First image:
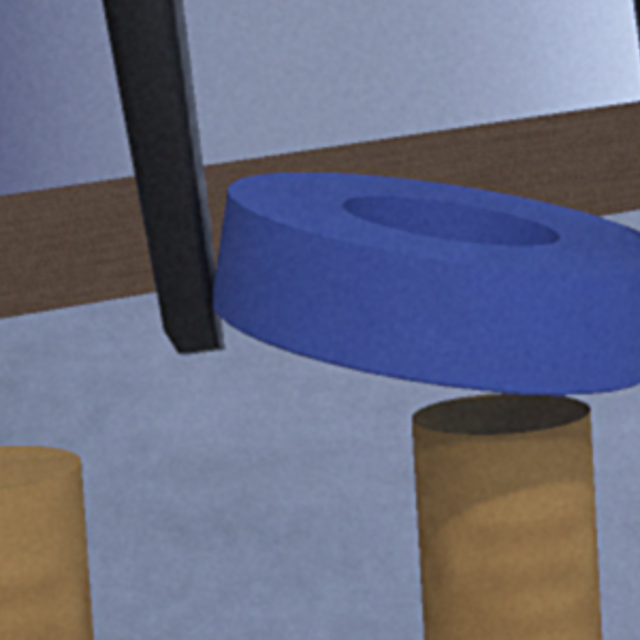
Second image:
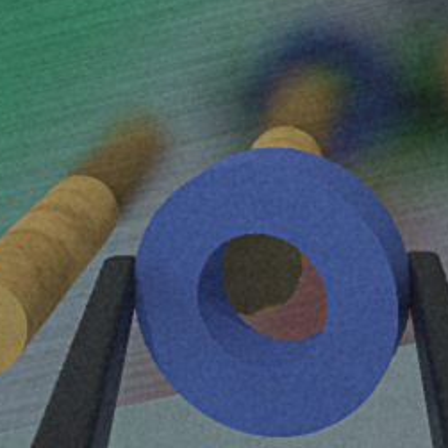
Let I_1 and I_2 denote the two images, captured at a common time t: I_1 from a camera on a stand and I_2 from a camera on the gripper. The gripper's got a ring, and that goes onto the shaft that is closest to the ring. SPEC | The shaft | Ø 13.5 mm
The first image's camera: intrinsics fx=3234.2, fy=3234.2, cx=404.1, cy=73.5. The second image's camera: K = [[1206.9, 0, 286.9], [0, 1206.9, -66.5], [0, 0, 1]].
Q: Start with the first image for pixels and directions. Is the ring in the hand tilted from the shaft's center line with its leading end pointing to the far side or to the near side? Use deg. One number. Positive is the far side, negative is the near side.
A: 0
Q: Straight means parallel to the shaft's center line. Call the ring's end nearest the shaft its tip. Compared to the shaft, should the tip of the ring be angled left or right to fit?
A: Right.
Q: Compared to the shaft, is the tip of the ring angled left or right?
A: Left.
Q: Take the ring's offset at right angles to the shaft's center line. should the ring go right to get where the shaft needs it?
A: yes
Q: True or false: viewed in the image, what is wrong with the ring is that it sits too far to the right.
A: False
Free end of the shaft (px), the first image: (501, 413)
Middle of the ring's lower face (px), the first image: (433, 336)
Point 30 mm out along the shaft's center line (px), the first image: (479, 15)
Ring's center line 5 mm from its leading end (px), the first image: (443, 271)
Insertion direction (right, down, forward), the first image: [0.06, 0.99, 0.12]
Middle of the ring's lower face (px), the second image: (282, 276)
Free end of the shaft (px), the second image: (251, 265)
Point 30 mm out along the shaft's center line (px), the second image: (219, 356)
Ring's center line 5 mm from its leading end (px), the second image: (270, 289)
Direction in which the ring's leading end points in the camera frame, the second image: [0.28, -0.05, 0.96]
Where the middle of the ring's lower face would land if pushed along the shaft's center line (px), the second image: (286, 260)
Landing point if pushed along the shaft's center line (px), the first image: (437, 418)
